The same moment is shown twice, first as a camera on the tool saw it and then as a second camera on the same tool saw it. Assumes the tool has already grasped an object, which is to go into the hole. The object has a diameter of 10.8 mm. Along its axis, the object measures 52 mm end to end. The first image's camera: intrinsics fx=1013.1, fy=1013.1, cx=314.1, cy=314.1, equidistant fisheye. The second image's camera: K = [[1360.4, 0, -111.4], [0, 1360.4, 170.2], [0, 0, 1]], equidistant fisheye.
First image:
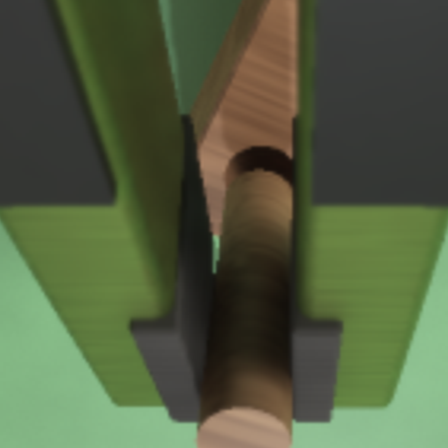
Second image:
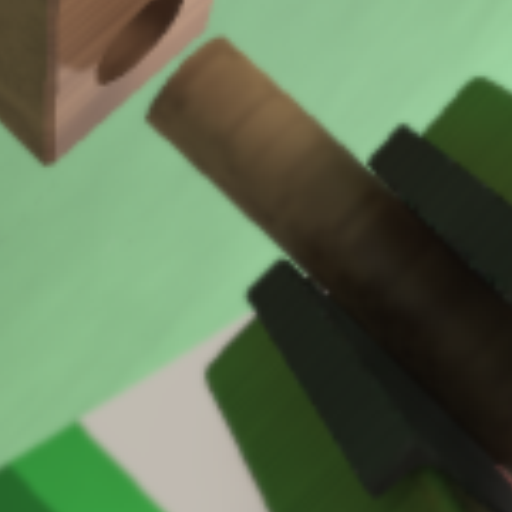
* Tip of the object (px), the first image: (259,200)
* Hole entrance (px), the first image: (261,178)
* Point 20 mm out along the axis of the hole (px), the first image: (257,249)
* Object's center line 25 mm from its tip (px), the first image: (252,298)
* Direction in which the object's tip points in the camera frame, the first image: [-0.01, -0.61, 0.79]
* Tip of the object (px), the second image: (186,79)
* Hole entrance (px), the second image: (140,36)
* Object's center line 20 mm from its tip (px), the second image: (344,227)
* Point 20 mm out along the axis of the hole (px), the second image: (297,181)
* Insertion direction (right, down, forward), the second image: [-0.65, -0.67, 0.35]
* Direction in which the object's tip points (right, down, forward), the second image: [-0.65, -0.67, 0.35]
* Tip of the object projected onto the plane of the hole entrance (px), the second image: (140,38)
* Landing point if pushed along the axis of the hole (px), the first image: (261,181)
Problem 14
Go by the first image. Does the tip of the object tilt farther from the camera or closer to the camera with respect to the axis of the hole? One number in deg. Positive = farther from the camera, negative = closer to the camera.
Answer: 0
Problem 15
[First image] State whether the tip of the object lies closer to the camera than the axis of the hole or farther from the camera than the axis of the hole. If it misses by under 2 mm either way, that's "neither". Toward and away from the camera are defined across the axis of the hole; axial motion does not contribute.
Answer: neither
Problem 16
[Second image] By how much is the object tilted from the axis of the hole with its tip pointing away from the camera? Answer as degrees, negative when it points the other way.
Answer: 0
